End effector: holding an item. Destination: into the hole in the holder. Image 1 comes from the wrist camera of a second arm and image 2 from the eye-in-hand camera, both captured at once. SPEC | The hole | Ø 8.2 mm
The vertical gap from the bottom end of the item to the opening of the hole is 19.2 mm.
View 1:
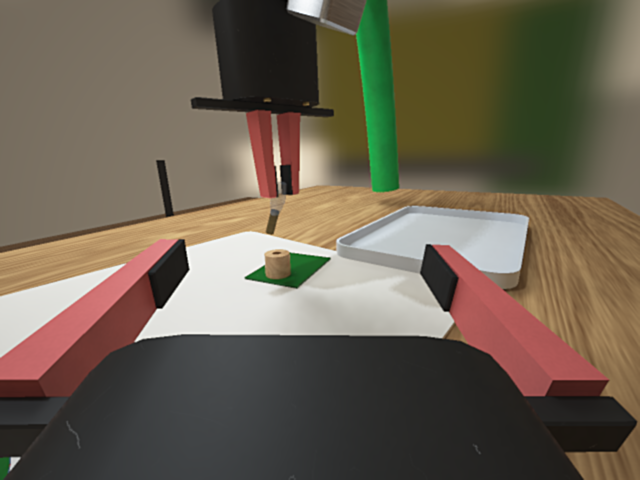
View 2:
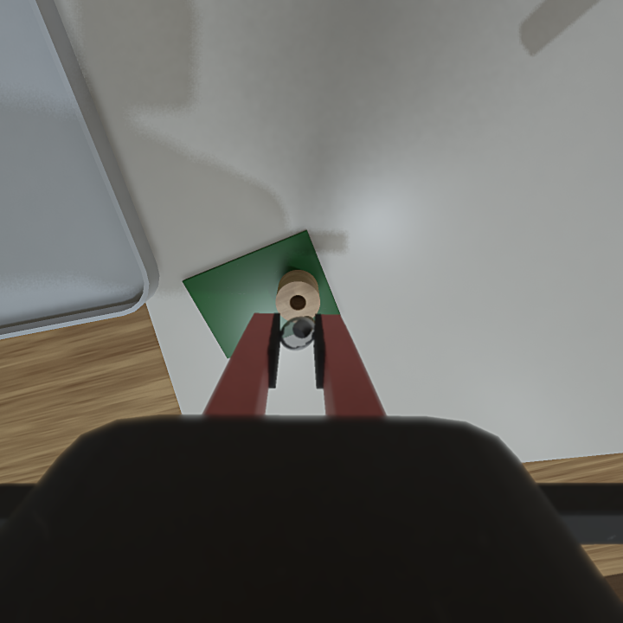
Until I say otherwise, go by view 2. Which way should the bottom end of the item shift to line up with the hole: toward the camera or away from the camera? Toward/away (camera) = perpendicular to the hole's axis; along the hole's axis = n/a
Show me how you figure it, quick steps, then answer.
View 2: tip at (307,323), hole at (297,302)
View 1: tip at (269,232), hole at (276,252)
Let g be the gap along the axis, d the offset away from view 2's camera, and s the offset to the right in view 2
s ≈ 4.3 mm
In view 2 it looks 9.5 mm out along the axis: 0.37 g + 0.93 d - 0.03 s = 9.5
In view 1 it looks 18.0 mm out along the axis: 0.95 g + 0.26 d - 0.19 s = 18.0
Solving: g = 19.0 mm, d = 2.8 mm
Answer: toward
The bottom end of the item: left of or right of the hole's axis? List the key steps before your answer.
Tip at (307,323), hole at (297,302)
Gap along the axis ≈ 19.2 mm
Pushed straight in, it lands at (306,307)
Its miss has a component of 8.4 px right
Scale that way ≈ 1.97 px/mm
Offset = 8.4 / 1.97 = 4.3 mm
Answer: right
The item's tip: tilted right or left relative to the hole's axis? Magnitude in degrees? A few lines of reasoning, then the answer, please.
Tip at (307,323)
30 mm back along its center line: (299,332)
If it were straight, that would be at (308,358)
The difference has a component of 9.0 px left
At about 2.7 px/mm, that's 9.0 / 2.7 = 3.3 mm
Its tail end leans asin(3.3 / 30) = 6° that way, so its tip points right
Answer: right, 6°
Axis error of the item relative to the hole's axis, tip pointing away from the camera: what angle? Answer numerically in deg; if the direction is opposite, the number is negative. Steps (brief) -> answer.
Tip at (307,323)
30 mm back along its center line: (299,332)
If it were straight, that would be at (308,358)
The difference has a component of 23.9 px toward the camera
At about 2.37 px/mm, that's 23.9 / 2.37 = 10.1 mm
Its tail end leans asin(10.1 / 30) = 20° that way, so its tip points away from the camera
Answer: 20
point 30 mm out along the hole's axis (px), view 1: (274,220)
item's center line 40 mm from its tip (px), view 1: (280,190)
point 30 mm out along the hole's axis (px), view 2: (297,329)
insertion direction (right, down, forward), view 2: [-0.03, -0.40, 0.92]
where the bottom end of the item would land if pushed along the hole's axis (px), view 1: (271,253)
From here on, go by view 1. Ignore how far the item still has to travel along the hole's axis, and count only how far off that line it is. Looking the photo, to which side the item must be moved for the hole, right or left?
Right
